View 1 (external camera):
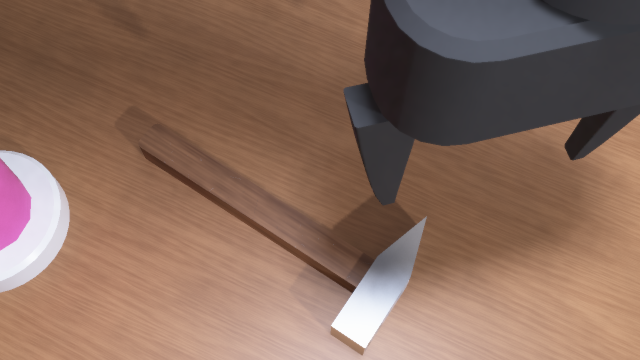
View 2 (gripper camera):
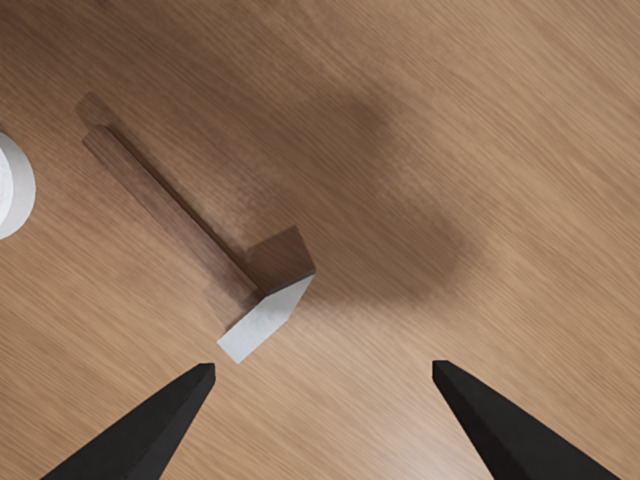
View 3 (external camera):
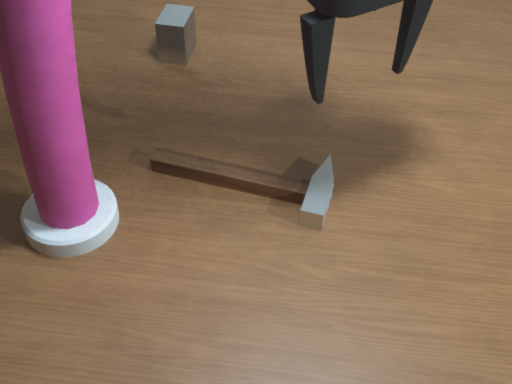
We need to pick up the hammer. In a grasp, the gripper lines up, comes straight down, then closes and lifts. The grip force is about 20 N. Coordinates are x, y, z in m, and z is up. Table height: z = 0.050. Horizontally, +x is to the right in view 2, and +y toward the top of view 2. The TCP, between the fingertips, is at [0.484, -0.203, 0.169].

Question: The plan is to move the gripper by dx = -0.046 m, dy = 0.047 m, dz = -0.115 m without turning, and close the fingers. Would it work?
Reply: No.

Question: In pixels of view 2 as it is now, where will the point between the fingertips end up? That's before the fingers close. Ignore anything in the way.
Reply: [261, 232]

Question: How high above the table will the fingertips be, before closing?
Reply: 0.005 m

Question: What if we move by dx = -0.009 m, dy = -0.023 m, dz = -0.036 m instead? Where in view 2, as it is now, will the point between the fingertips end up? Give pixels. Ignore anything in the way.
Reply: [305, 376]

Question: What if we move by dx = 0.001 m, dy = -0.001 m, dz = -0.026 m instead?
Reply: [325, 345]
